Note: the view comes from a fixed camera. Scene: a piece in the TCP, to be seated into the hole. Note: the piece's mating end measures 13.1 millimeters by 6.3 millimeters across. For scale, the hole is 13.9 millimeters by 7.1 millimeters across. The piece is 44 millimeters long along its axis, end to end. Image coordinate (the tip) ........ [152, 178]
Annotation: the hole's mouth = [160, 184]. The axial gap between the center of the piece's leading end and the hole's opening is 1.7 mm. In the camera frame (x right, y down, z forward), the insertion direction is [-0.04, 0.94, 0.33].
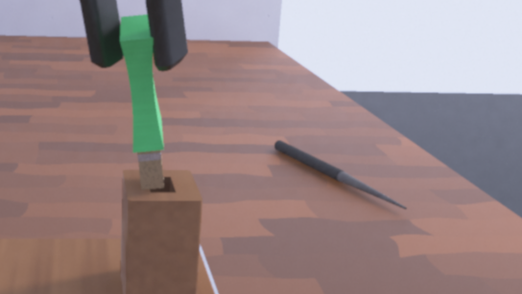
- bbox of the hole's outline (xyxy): [146, 176, 176, 192]
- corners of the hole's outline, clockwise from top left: [146, 176], [170, 176], [176, 192], [150, 192]
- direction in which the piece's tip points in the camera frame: [0.09, 0.88, 0.47]
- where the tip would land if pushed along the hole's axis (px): [152, 184]

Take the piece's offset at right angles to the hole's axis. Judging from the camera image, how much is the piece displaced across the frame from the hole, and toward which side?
2.5 mm toward the left

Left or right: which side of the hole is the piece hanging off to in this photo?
left

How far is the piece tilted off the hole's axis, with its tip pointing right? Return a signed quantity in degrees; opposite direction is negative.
7

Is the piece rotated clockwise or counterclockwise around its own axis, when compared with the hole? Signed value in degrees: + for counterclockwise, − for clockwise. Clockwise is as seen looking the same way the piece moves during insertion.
-4

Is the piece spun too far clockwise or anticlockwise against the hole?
clockwise

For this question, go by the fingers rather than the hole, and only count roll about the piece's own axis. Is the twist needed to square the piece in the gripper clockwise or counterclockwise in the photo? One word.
clockwise

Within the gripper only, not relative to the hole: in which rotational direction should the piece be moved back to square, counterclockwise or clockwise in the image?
Clockwise

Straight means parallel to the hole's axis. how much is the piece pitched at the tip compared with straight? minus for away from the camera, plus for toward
-9°

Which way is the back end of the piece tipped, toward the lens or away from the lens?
Toward the lens
